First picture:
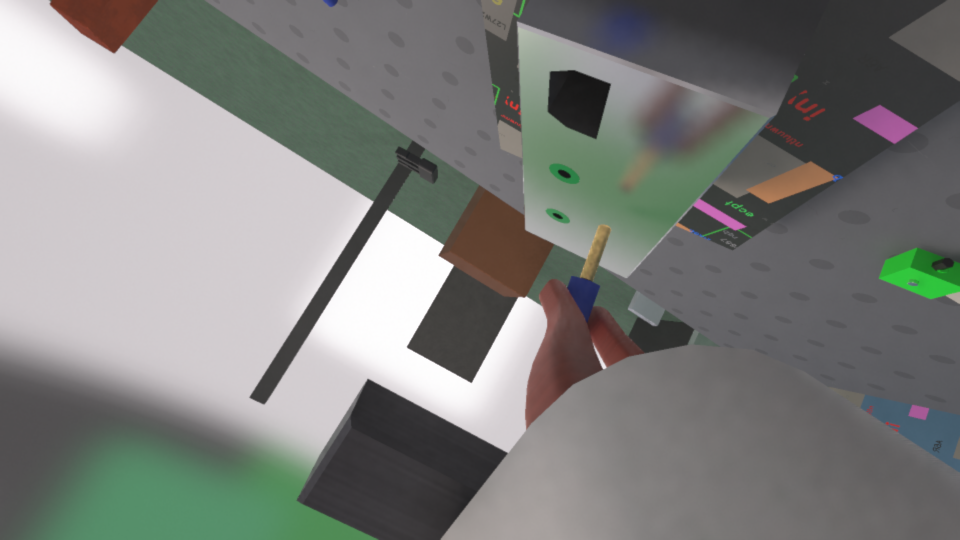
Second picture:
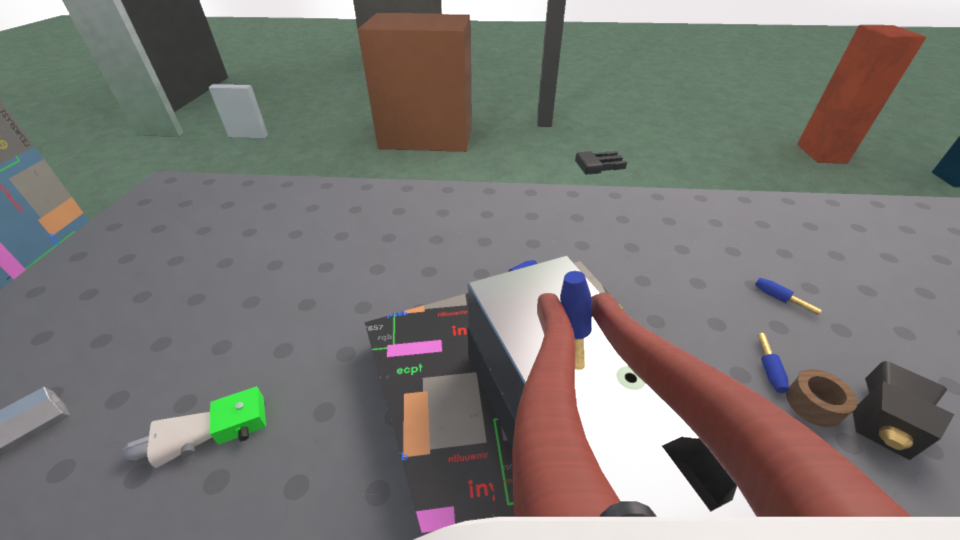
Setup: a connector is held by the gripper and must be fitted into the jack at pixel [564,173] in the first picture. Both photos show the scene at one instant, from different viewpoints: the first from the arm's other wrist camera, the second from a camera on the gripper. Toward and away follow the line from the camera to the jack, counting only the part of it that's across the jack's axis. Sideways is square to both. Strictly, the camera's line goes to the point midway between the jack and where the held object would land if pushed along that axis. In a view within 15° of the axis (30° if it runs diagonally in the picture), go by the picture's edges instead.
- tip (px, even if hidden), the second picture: [579, 366]
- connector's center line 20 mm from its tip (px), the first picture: [583, 287]
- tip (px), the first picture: [605, 226]

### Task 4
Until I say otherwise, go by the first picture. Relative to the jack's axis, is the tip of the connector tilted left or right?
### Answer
left

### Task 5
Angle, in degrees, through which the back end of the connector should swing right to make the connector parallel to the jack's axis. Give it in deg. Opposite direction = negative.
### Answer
-8
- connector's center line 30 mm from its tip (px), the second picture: [575, 300]
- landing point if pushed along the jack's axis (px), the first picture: [615, 207]
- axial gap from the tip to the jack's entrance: 7 mm

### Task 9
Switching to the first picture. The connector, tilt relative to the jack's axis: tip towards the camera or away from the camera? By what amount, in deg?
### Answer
towards, 8°

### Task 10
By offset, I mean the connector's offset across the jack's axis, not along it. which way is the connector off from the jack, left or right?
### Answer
right

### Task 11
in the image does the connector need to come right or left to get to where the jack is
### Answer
left

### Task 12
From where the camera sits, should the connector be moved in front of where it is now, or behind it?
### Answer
in front

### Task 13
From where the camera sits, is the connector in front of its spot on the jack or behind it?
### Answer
behind
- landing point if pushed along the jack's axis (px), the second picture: [576, 378]
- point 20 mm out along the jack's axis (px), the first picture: [533, 229]
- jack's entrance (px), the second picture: [630, 377]

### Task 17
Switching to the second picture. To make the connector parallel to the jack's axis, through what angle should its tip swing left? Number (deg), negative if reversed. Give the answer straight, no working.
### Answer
11

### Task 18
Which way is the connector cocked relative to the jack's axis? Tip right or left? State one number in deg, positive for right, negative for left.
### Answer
11
